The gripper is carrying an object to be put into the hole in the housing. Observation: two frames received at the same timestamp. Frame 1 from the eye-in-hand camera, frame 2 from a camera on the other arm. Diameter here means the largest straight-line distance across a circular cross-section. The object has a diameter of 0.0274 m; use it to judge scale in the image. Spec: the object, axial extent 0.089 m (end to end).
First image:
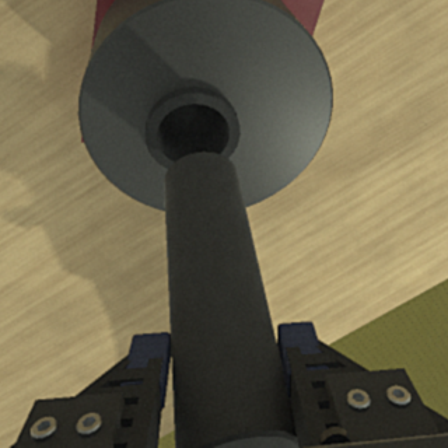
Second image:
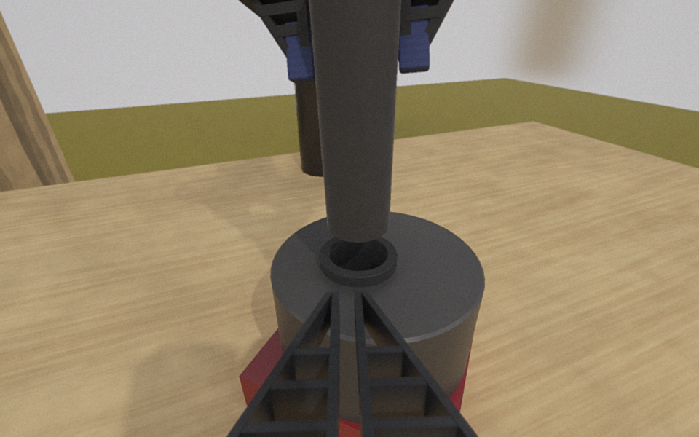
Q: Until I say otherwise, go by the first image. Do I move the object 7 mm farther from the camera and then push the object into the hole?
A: Not yet. That move goes the wrong way. Swing the object's tail end 6 degrees closer to the camera, pivoting on its tip. Shift the object 7 mm closer to the camera. Then slide it straight in.
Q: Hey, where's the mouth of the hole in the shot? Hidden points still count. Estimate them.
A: (193, 135)
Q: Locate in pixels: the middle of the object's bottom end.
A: (201, 180)
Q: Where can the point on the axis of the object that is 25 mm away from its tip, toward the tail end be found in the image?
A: (208, 233)
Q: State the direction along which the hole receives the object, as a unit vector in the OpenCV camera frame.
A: [-0.19, -0.48, 0.86]
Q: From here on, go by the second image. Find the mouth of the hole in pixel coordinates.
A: (358, 252)
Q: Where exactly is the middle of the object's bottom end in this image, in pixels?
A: (358, 222)
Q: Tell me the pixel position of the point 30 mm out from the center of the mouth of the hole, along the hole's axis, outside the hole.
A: (358, 197)
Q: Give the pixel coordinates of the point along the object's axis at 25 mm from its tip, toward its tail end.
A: (357, 172)
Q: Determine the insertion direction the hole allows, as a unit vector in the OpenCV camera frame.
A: [0.01, 0.87, 0.49]
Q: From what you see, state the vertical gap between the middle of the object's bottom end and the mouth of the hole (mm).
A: 21
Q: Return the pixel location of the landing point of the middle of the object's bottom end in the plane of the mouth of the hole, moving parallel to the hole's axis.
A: (358, 260)
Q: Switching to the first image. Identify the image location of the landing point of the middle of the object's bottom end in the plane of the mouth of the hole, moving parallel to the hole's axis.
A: (197, 149)
